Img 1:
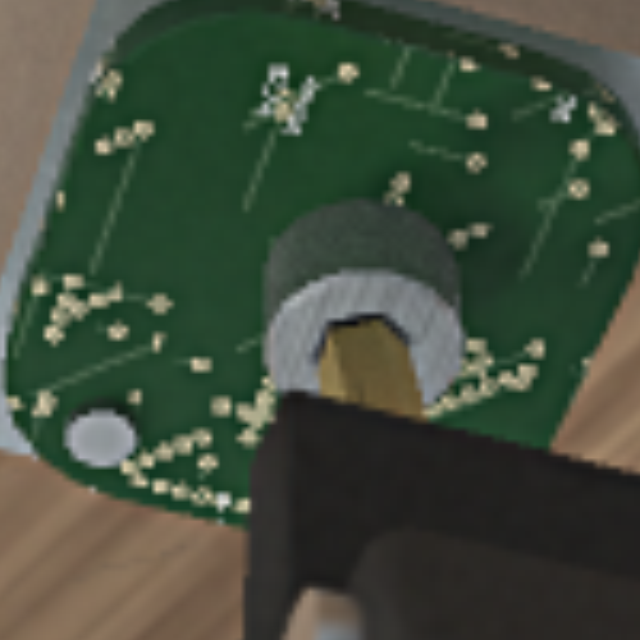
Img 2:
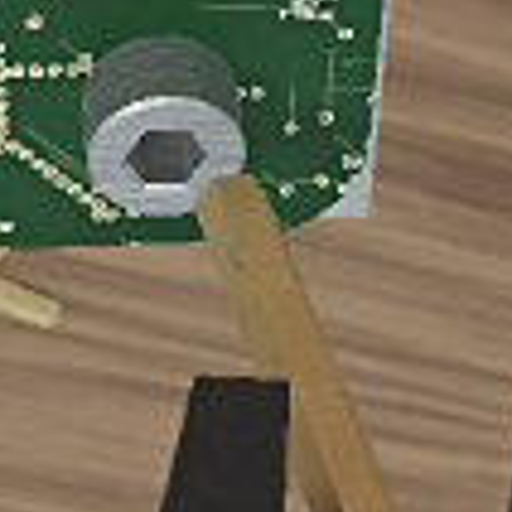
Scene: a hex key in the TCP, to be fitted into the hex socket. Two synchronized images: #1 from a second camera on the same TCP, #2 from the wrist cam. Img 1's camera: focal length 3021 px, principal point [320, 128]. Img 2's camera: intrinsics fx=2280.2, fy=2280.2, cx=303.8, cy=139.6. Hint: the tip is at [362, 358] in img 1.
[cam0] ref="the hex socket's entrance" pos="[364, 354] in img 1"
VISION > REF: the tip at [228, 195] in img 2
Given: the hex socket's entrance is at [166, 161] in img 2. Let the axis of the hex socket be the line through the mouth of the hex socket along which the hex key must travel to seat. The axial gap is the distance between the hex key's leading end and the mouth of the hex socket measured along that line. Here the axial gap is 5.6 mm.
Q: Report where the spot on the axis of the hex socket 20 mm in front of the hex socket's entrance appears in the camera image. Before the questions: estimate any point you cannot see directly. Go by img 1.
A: [376, 594]
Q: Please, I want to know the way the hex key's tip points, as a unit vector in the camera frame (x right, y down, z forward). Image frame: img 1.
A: [-0.10, -0.41, 0.91]
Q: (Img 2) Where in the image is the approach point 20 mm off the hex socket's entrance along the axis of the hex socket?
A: [187, 366]
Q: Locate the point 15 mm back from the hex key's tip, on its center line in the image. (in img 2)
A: [290, 352]
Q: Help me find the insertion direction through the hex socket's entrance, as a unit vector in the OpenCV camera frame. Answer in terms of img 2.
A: [-0.11, -0.66, 0.74]
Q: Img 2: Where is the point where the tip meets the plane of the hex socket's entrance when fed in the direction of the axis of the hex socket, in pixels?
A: [221, 142]
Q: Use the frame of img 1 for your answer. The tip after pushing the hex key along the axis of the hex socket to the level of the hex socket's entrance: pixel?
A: [359, 296]
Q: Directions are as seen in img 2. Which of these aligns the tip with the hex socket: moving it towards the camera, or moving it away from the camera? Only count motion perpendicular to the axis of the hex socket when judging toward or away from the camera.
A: Away
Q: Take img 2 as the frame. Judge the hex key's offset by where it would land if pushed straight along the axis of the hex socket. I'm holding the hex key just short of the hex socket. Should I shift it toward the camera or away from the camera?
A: I should shift it away from the camera.
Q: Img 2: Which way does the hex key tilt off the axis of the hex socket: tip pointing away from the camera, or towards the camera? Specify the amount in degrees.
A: 3 degrees towards
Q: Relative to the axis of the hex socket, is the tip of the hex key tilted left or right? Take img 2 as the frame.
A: Left
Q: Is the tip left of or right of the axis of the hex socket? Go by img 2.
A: Right
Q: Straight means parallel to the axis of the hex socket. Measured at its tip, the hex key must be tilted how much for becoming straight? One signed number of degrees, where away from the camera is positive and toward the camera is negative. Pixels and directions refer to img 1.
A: -9°
